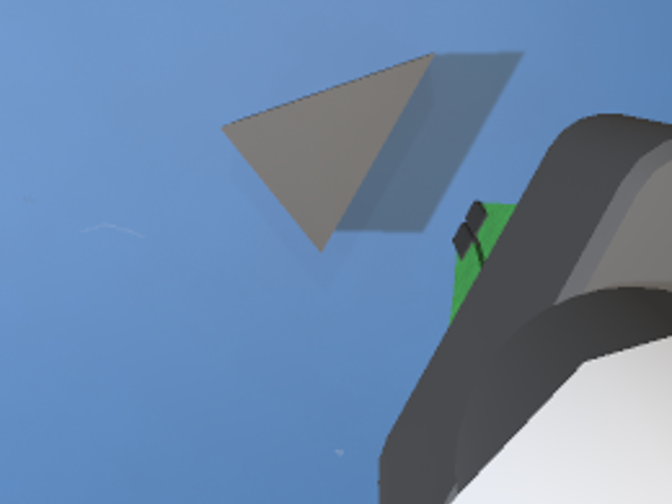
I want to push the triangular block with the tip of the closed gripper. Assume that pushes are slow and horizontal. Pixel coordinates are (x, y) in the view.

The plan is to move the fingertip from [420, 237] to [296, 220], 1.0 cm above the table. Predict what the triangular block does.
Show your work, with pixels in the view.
In the view, it goes mostly left.
The center of mass is at [328, 138].
The push's line passes below the center of mass.
Pushing left, below the center of mass, turns it clockwise.
Answer: It slides, and turns clockwise by about 30° (seen from above).
